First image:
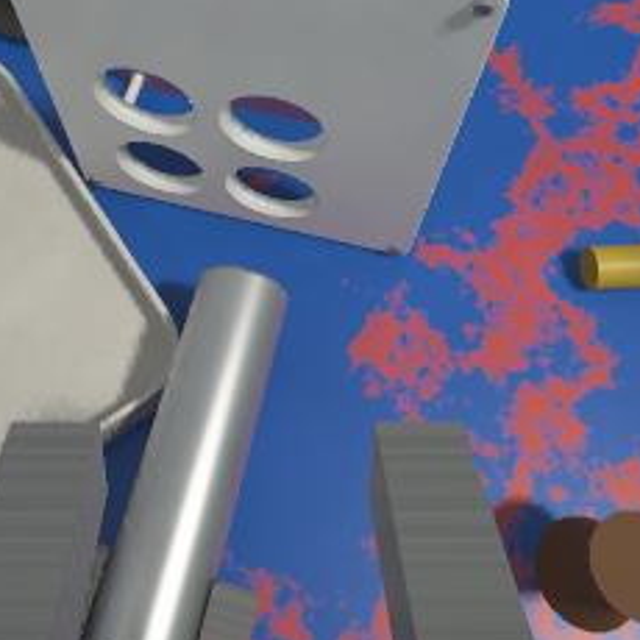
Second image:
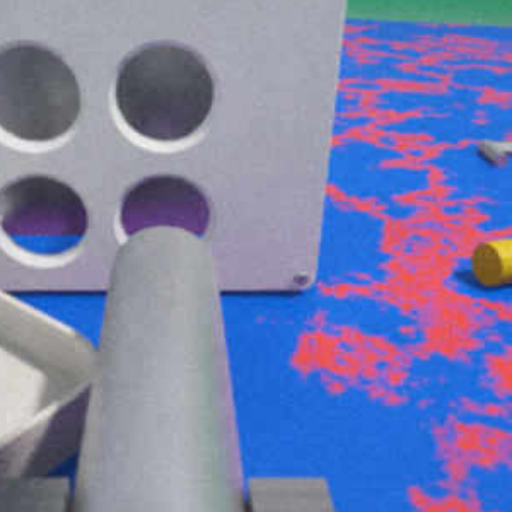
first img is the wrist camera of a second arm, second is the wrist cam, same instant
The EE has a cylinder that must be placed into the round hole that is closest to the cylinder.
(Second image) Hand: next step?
It's lined up and straight, so guide it straight in.
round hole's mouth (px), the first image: (271, 193)
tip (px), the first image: (245, 283)
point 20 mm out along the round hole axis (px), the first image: (258, 240)
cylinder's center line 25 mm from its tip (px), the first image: (226, 350)
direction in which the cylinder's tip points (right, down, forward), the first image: [0.26, -0.84, 0.48]
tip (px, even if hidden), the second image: (163, 270)
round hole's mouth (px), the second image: (165, 221)
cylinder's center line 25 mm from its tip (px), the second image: (163, 314)
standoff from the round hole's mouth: 37 mm
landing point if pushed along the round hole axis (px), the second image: (164, 221)
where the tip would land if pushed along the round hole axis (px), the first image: (270, 192)
